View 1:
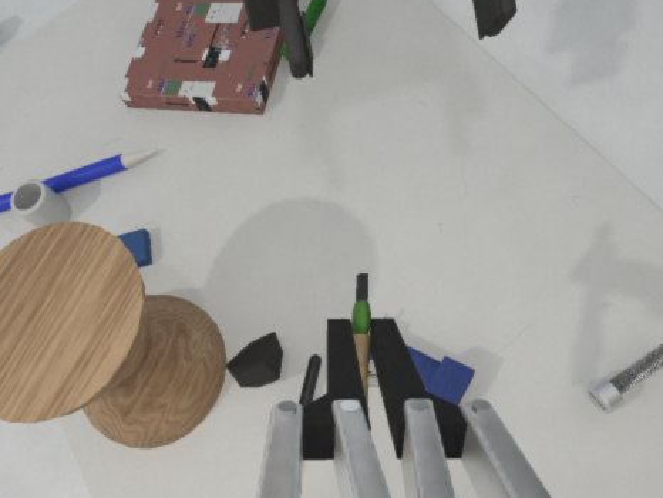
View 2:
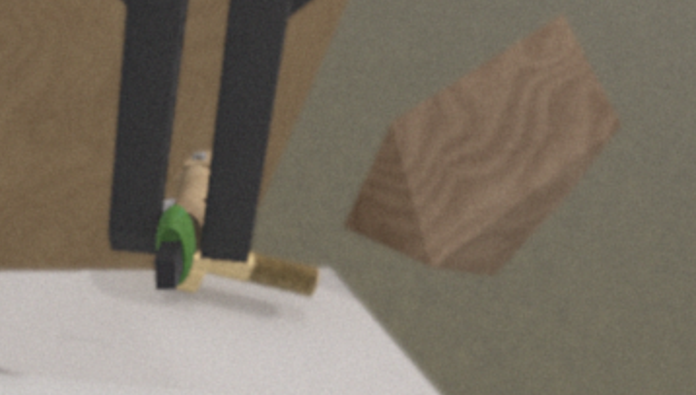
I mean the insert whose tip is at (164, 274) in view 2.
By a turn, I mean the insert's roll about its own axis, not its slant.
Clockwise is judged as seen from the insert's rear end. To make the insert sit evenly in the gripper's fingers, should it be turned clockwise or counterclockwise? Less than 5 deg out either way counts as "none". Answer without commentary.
Counterclockwise
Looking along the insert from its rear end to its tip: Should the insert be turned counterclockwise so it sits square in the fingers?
Yes
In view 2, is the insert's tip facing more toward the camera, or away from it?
Toward
